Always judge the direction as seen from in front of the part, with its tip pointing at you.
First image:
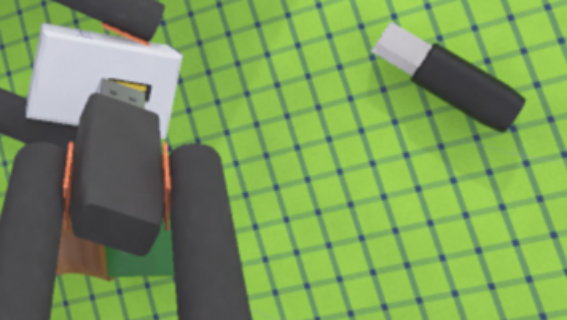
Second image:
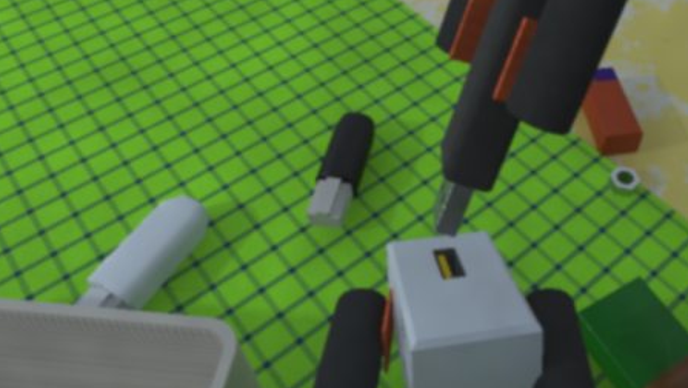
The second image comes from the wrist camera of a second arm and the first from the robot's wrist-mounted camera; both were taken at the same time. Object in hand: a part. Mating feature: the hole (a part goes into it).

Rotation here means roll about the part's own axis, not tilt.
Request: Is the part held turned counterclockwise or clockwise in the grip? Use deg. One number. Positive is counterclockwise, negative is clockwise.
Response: 22
